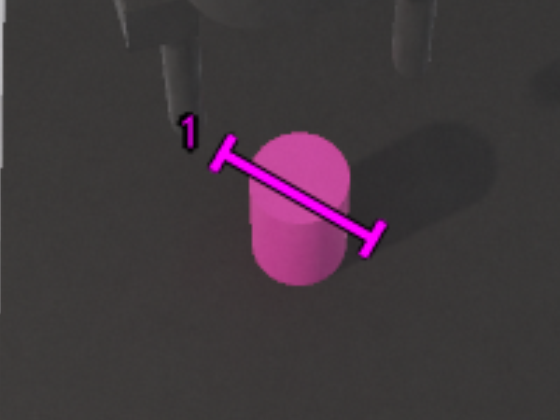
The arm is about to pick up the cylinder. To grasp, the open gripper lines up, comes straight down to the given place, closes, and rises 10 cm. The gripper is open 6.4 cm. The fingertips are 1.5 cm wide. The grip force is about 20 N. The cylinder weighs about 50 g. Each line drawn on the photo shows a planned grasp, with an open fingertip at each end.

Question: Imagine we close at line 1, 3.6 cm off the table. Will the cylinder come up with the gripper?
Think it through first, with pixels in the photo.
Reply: Open fingertips: (222, 153) and (372, 238)
Way in: clear.
The fingers overlap it by 2.1 cm from their tips.
Width at the pads: 3.4 cm
Once gripped, the pads press on it head-on.
Weight: about 50 g
Center of mass: (299, 211), 0.2 cm horizontally from the middle of where it's gripped
The pads can hold that.
Answer: Yes
